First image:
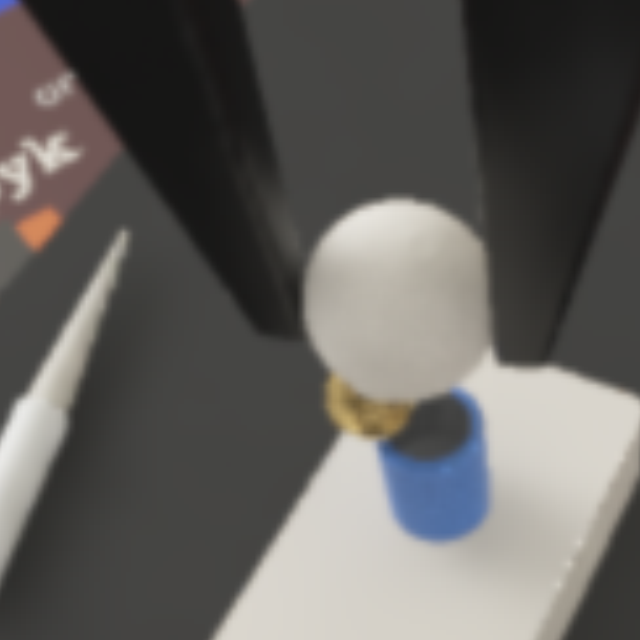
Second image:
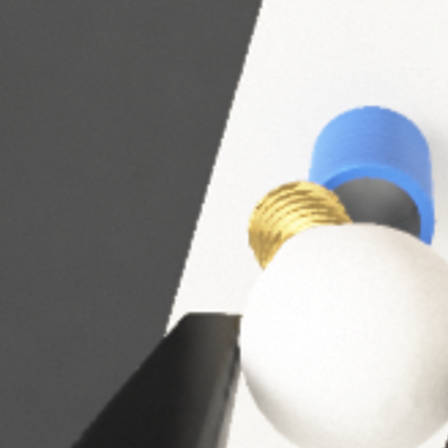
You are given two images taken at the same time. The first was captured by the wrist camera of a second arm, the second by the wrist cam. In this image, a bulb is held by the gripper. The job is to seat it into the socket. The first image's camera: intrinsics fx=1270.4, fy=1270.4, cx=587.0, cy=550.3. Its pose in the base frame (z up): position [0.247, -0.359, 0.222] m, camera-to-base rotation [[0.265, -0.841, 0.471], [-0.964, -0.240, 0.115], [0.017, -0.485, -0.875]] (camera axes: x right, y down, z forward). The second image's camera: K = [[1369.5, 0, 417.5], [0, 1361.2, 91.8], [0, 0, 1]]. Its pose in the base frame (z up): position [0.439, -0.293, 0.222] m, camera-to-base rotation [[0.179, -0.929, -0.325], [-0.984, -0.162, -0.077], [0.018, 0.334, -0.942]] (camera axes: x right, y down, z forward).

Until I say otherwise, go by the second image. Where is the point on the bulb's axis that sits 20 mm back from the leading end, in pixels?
(333, 295)

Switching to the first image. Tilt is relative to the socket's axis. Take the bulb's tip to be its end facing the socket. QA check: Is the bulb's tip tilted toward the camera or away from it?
The tip is tilted 9.5° away from the camera.

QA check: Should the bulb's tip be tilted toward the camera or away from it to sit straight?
The tip should be tilted 9.5° toward the camera.

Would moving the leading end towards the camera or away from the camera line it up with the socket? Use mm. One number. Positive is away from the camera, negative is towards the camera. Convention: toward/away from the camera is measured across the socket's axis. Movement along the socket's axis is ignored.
-5

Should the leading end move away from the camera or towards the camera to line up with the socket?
towards

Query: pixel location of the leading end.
(367, 404)

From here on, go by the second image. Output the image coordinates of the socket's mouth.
(368, 225)

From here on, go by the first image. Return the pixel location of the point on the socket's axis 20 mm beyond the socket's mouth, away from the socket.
(416, 349)

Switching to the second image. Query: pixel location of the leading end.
(294, 223)

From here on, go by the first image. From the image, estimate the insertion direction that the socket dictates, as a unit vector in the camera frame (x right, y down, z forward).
[-0.02, 0.48, 0.87]

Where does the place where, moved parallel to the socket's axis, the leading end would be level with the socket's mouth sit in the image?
(369, 412)

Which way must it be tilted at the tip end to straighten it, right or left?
right

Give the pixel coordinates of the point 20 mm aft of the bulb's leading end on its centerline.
(389, 342)

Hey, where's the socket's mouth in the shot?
(428, 424)

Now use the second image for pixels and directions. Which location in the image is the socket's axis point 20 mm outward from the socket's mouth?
(366, 292)

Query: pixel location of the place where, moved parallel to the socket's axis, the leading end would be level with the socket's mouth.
(295, 216)

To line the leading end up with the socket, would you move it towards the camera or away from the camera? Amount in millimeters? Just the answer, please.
0 mm
